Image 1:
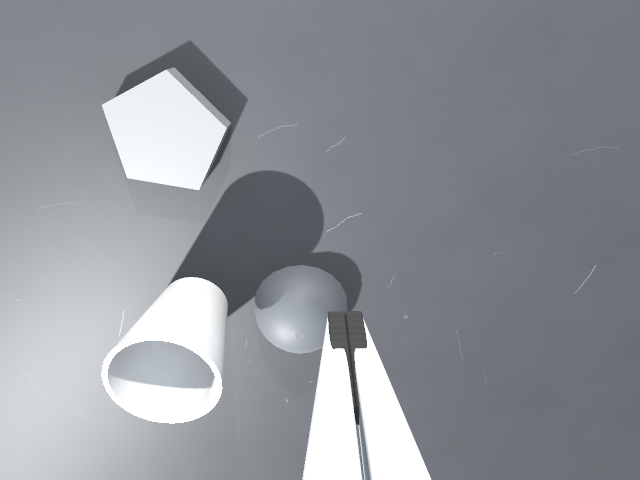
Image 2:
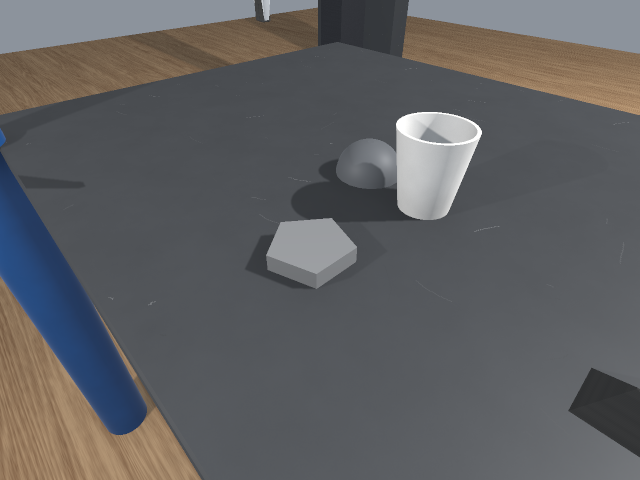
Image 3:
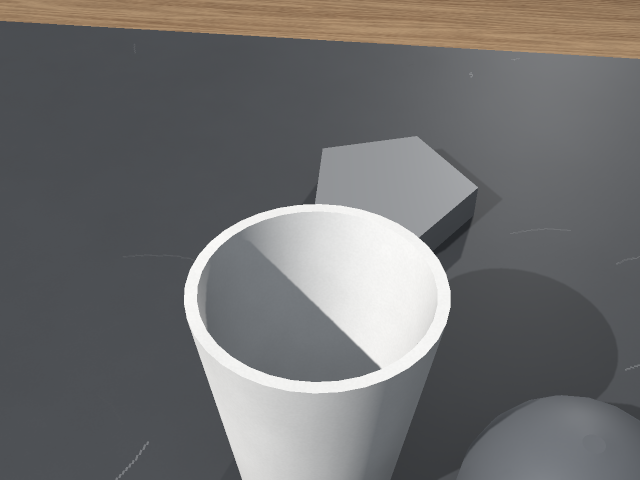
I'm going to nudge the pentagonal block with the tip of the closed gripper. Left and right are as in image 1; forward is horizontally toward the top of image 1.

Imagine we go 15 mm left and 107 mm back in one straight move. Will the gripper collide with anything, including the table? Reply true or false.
false
